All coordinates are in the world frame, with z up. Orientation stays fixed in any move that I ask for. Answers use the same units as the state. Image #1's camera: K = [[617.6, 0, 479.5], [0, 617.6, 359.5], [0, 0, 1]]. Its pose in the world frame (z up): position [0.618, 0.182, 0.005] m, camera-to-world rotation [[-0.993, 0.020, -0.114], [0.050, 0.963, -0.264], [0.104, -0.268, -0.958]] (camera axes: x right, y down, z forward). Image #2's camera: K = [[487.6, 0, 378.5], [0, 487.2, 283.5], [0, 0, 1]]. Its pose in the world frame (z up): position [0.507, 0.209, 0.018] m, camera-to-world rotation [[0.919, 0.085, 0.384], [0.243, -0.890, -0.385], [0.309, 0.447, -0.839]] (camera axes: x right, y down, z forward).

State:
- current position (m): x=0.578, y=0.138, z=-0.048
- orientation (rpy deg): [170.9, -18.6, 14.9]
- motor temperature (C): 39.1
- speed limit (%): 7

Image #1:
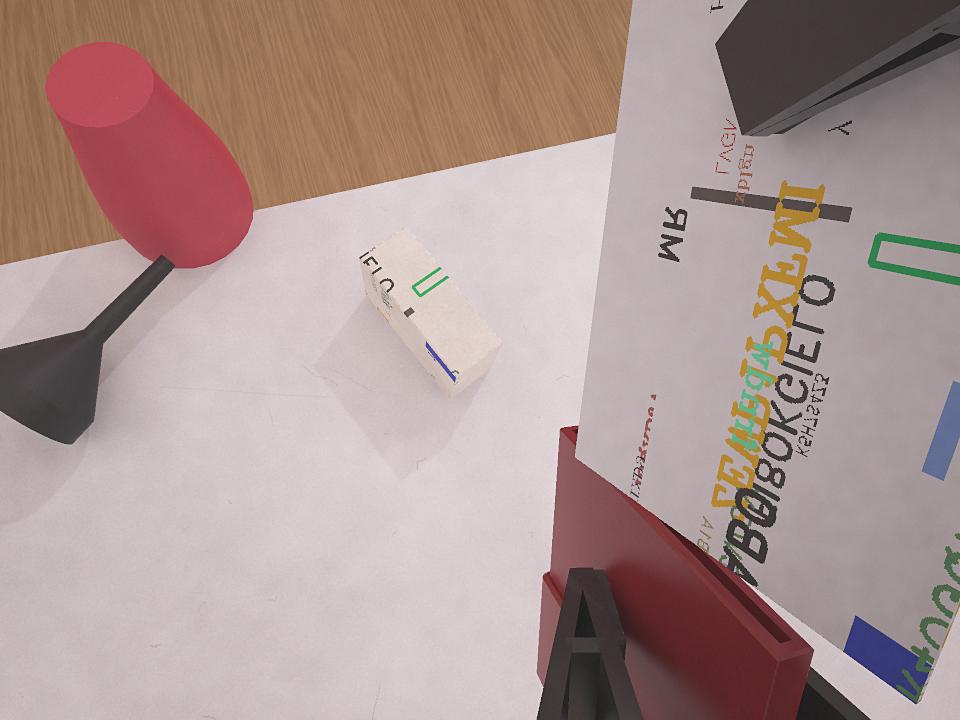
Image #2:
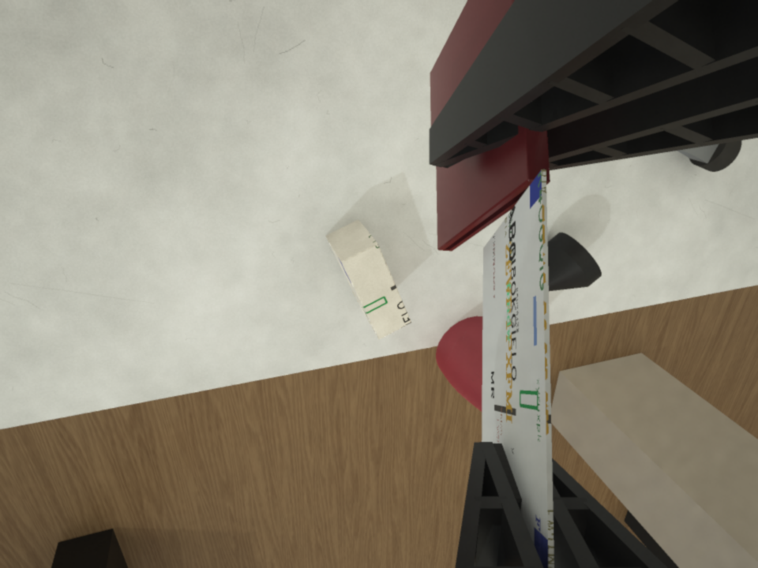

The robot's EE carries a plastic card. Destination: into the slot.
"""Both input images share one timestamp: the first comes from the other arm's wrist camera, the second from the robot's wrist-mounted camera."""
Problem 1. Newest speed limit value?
7%
